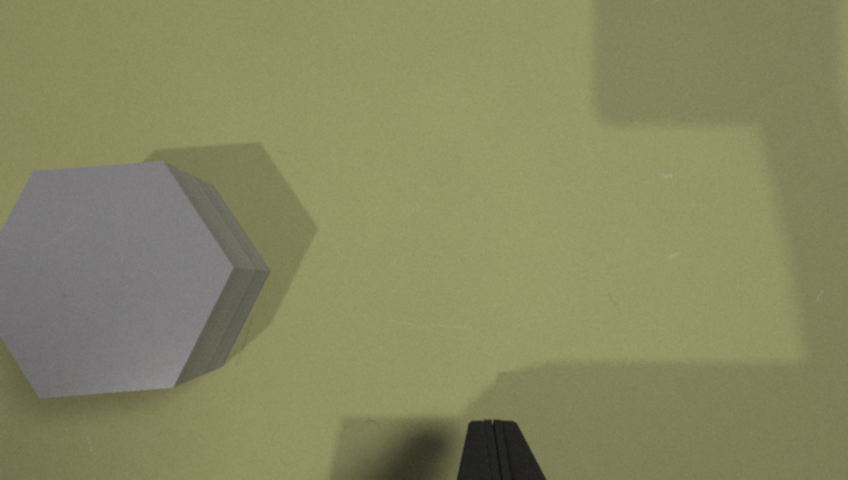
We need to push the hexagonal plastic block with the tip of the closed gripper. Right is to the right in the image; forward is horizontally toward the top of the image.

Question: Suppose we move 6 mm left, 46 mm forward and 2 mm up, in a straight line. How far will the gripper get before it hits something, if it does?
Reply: All the way
